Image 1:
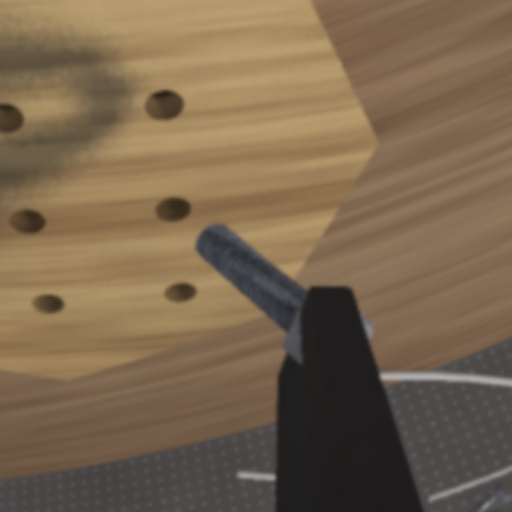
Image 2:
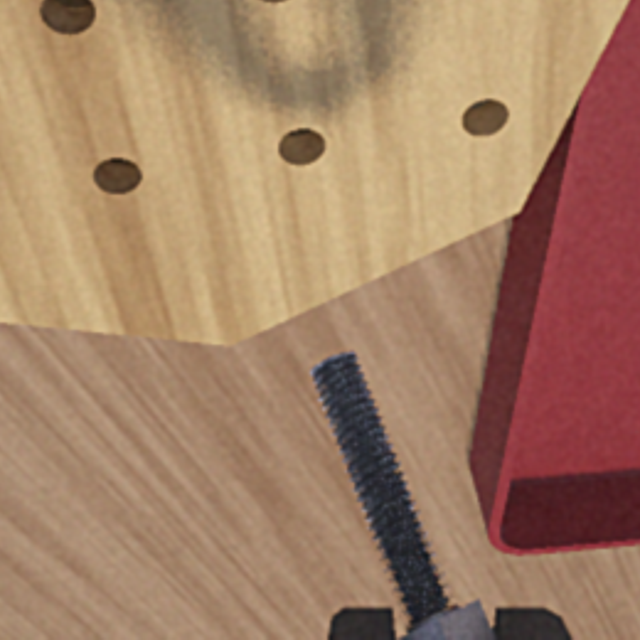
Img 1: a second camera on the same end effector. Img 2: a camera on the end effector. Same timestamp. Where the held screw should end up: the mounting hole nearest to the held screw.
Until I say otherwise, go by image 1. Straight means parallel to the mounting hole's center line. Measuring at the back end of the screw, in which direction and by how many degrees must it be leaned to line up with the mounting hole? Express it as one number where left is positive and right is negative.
+24°
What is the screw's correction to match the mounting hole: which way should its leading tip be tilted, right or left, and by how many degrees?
Right, 24 degrees
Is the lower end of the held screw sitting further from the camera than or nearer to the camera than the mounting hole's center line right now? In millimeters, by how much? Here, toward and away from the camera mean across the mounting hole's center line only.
0.5 mm further
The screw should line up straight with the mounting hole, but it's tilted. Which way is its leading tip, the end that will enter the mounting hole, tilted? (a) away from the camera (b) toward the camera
a
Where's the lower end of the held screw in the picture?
x=212, y=239
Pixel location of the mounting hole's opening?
x=164, y=105
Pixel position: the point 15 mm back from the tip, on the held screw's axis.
x=269, y=288
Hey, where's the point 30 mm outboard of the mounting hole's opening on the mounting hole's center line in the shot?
x=184, y=227
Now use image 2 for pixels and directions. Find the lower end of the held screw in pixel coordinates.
x=332, y=361
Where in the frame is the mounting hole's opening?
x=302, y=147
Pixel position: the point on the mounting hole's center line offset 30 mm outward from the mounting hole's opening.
x=327, y=318
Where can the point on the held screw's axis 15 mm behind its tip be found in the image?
x=386, y=502
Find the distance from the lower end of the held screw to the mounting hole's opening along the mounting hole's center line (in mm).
32.9
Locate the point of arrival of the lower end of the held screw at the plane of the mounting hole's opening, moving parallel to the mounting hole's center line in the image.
x=303, y=166
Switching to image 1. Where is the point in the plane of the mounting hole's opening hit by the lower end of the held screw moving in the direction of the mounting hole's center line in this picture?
x=185, y=104
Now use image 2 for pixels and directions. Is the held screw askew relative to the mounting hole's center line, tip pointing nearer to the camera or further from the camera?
nearer
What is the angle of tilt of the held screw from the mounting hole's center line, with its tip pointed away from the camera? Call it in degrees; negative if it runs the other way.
-23
